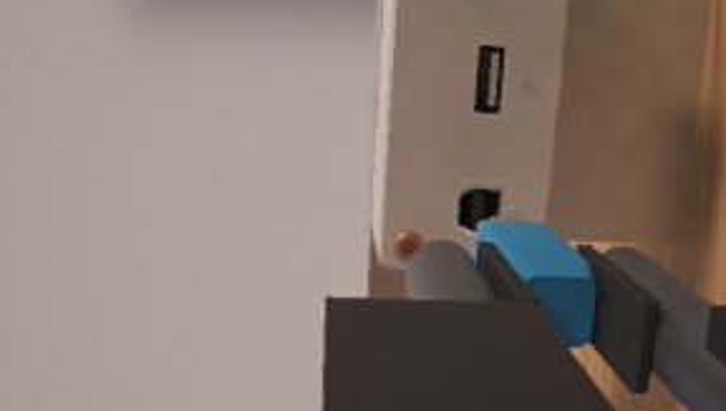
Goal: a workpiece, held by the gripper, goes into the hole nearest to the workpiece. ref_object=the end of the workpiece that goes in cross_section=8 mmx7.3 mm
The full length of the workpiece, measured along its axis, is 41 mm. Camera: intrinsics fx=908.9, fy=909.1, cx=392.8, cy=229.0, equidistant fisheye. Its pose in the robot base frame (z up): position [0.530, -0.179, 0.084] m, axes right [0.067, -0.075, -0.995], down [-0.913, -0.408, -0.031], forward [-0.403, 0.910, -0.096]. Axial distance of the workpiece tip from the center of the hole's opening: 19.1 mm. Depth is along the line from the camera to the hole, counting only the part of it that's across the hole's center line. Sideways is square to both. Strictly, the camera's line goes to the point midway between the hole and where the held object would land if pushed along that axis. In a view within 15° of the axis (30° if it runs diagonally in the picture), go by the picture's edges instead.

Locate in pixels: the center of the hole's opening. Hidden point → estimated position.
[478, 210]

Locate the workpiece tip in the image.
[497, 239]

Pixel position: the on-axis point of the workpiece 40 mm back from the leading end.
[554, 309]

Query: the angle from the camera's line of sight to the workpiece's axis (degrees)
16 degrees

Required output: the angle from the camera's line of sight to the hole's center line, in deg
20 degrees

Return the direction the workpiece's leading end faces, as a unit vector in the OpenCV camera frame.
[-0.07, -0.21, 0.98]

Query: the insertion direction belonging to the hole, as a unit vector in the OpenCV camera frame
[-0.08, -0.31, 0.95]

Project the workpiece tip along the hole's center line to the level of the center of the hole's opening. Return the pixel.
[478, 207]

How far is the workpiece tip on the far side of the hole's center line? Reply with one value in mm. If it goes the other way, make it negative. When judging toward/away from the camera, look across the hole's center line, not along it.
-1

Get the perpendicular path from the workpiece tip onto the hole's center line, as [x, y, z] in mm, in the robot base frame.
[-0.7, -0.1, -0.1]

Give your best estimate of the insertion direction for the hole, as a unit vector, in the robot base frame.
[-0.11, 0.99, 0.00]

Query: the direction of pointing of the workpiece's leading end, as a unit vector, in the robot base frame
[-0.21, 0.98, -0.02]

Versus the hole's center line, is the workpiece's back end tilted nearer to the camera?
yes

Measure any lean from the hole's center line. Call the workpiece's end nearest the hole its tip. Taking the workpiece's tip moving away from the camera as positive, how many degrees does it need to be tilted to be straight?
-6°

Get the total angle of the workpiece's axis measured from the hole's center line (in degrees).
6 degrees
